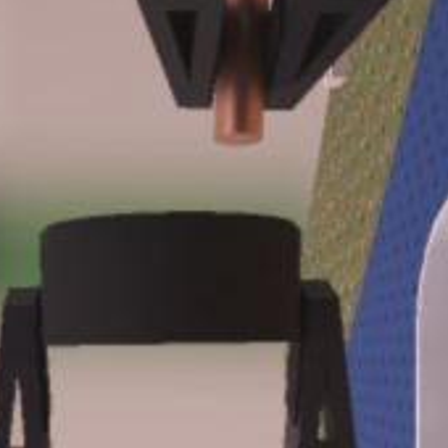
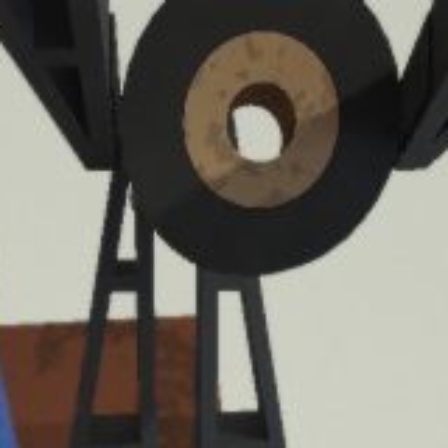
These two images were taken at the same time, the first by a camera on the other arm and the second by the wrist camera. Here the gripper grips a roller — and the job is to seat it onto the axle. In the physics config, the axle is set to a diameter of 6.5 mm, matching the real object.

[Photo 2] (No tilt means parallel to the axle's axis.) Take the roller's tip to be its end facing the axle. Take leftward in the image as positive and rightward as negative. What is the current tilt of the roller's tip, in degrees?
-2.0°

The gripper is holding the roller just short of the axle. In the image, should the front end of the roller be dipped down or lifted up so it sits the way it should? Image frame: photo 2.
up

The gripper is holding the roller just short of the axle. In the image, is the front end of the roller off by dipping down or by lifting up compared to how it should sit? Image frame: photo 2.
down

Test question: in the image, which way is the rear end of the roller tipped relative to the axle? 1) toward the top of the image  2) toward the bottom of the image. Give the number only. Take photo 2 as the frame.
1

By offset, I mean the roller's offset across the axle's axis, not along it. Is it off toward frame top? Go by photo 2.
No

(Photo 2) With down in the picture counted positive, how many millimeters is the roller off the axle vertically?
1.8 mm

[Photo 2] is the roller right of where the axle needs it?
yes

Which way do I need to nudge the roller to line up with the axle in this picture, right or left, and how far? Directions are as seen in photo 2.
Left, 8.9 mm
